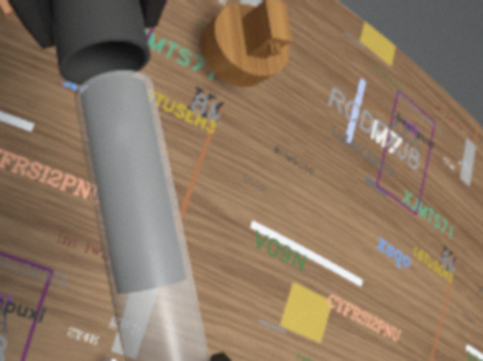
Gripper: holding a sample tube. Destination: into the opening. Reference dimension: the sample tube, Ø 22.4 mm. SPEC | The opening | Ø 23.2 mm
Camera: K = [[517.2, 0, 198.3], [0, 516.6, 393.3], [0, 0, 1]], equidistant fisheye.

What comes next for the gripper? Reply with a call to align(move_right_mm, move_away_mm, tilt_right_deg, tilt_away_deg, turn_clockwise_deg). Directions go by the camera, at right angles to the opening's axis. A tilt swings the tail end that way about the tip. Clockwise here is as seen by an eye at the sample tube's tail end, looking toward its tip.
align(-0.8, -7.5, 0, 0, 0)
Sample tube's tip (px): [112, 87]
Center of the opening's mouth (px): [104, 63]
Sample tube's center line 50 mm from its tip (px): [144, 250]
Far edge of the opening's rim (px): [108, 81]
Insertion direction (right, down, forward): [-0.20, -0.97, -0.13]
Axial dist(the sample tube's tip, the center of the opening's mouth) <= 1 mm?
No
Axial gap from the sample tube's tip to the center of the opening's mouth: 4.5 mm
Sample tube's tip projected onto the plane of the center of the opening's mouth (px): [110, 75]
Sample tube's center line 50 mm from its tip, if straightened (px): [144, 250]
